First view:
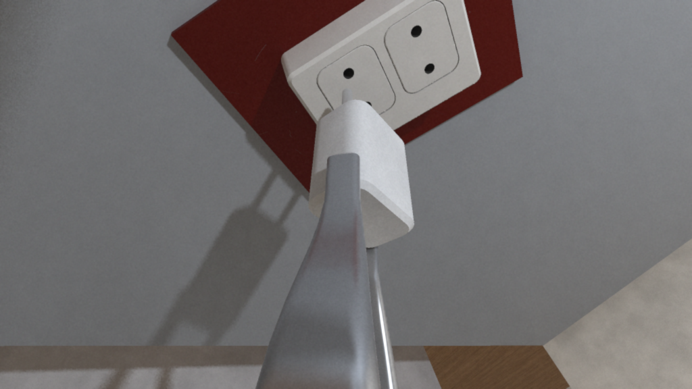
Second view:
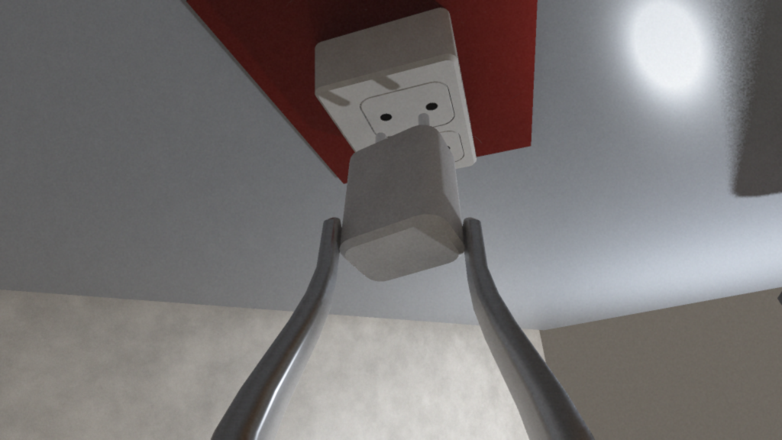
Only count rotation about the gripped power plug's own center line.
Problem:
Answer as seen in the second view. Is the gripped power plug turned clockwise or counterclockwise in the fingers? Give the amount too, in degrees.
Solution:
28 degrees counterclockwise
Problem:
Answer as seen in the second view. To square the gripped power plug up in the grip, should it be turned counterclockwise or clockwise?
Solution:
clockwise
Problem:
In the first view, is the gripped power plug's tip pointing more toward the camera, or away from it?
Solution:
away
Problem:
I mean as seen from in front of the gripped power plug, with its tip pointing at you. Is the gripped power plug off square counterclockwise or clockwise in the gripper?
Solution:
clockwise
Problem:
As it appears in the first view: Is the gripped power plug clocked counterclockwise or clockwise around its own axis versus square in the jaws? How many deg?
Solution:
28 degrees counterclockwise
